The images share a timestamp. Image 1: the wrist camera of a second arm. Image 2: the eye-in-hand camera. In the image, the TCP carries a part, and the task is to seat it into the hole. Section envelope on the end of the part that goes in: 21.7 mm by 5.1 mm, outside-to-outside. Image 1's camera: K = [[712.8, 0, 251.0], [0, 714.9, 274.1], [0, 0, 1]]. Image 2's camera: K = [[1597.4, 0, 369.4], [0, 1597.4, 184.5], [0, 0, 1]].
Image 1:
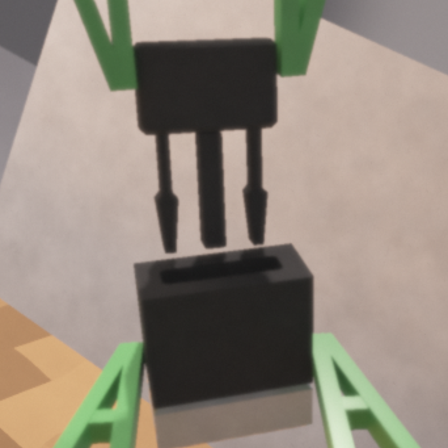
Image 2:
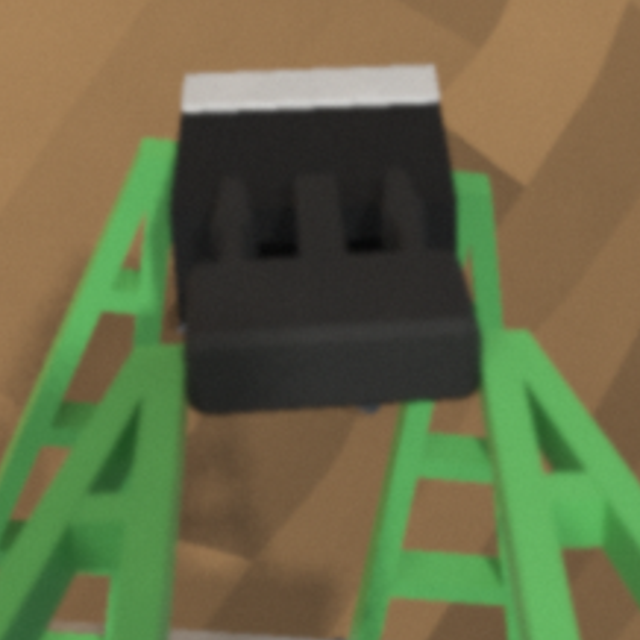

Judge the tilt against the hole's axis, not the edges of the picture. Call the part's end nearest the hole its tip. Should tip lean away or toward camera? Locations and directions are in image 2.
toward

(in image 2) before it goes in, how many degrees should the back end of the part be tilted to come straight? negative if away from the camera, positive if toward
-6.9°

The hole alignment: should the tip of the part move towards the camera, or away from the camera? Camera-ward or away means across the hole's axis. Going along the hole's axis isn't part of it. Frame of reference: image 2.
away

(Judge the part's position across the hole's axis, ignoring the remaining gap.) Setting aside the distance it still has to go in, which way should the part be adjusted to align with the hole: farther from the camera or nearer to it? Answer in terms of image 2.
Farther

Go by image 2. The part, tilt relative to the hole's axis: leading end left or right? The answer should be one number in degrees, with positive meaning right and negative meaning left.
-1.8

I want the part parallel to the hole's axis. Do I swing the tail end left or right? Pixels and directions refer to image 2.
left

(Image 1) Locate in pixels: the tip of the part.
(213, 245)

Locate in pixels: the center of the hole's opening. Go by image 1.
(221, 269)

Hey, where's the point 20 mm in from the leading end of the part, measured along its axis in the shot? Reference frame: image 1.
(208, 144)

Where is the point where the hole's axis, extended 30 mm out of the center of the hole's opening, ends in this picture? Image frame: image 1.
(212, 110)

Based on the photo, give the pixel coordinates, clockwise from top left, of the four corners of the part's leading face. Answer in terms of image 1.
(162, 246), (258, 237), (264, 244), (165, 254)

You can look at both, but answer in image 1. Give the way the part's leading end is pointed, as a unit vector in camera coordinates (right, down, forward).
[0.03, 0.94, 0.35]

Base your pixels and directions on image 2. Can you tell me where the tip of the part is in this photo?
(315, 194)

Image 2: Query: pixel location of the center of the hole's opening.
(316, 263)

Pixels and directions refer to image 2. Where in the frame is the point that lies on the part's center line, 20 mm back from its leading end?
(324, 277)

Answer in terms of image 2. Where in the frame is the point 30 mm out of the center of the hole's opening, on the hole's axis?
(320, 435)

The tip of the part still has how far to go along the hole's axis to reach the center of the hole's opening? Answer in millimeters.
0.8 mm

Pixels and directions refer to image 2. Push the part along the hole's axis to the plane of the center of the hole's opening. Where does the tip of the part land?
(315, 191)

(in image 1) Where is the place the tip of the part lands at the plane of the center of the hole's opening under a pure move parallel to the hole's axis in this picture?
(213, 248)

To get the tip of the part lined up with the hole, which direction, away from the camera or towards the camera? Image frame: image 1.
towards
